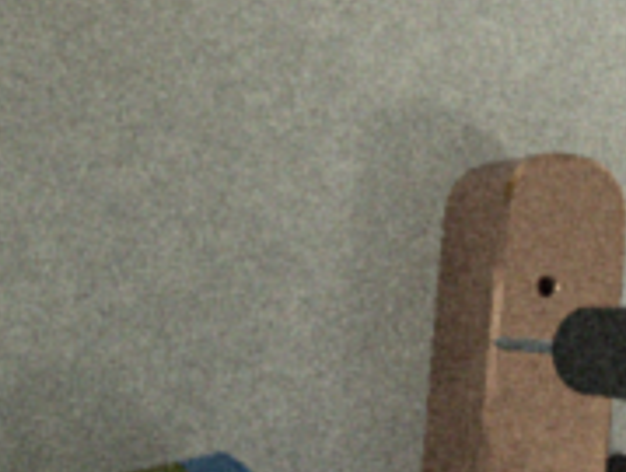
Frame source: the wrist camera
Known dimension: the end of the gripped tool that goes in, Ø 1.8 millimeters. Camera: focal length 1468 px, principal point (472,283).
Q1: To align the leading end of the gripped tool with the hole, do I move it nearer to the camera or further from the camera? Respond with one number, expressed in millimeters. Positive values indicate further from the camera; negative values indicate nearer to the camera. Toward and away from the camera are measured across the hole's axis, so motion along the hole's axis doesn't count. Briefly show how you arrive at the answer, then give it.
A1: Tip at (492,342), hole at (548,286)
Gap along the axis ≈ 28.6 mm
Pushed straight in, it lands at (411,335)
Its miss has a component of 134.8 px nearer to the camera
Scale that way ≈ 6.06 px/mm
Offset = 134.8 / 6.06 = 22.2 mm
Final answer: +22.2

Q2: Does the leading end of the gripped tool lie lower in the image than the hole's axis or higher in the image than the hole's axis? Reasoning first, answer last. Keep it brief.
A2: Tip at (492,342), hole at (548,286)
Gap along the axis ≈ 28.6 mm
Pushed straight in, it lands at (411,335)
Its miss has a component of 54.2 px toward the bottom of the picture
Scale that way ≈ 6.65 px/mm
Offset = 54.2 / 6.65 = 8.2 mm
Final answer: lower
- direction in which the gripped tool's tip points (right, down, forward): [-0.42, 0.00, 0.91]
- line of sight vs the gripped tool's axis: 25°
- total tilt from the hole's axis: 1°
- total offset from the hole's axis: 23.7 mm
